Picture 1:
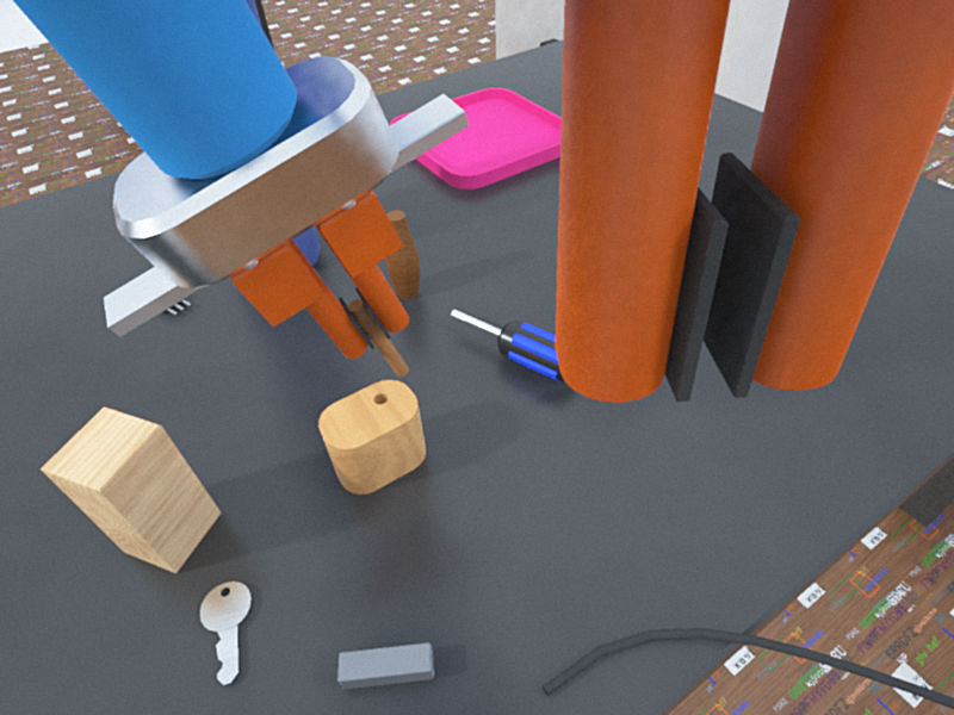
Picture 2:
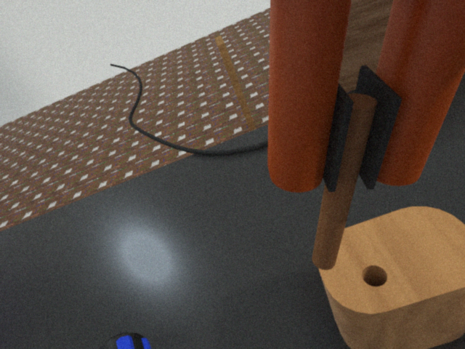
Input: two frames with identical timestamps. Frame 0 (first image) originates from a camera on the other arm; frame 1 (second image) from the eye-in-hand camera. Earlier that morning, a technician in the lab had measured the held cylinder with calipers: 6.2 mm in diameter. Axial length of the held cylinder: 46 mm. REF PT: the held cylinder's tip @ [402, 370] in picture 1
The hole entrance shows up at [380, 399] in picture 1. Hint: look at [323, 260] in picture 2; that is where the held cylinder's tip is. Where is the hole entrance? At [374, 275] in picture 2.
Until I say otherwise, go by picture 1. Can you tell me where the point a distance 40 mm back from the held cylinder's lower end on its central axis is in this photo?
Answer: [363, 315]
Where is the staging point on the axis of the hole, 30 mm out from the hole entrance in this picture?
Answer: [369, 352]
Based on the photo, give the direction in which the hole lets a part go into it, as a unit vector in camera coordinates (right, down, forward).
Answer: [0.04, 0.69, 0.73]
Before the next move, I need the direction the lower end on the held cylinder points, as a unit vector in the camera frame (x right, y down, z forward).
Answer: [0.29, 0.55, 0.78]
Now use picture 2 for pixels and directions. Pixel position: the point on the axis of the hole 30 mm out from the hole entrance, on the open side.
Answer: [366, 207]
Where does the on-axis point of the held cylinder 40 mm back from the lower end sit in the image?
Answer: [351, 132]
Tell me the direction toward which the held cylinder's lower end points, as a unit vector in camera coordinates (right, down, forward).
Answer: [0.06, 0.77, 0.63]
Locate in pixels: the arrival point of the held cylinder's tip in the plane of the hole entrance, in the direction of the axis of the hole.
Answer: [330, 283]
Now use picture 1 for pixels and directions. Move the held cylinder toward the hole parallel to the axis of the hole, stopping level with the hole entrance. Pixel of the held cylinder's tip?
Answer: [406, 389]
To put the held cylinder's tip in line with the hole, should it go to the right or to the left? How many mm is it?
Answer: left, 12.2 mm
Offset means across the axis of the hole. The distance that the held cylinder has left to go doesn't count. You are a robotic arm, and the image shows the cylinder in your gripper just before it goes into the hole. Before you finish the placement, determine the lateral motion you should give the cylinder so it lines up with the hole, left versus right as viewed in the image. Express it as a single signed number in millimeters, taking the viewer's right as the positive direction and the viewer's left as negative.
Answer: -12.2 mm
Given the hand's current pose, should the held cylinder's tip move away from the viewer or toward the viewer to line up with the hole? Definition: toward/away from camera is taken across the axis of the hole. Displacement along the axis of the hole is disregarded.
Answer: toward
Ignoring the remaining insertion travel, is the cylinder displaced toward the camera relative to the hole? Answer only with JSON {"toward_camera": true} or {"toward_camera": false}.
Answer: {"toward_camera": false}
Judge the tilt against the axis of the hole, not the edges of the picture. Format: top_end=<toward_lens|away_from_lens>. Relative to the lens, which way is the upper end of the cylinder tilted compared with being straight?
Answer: top_end=toward_lens
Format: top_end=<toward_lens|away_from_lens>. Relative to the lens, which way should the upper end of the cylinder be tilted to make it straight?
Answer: top_end=away_from_lens
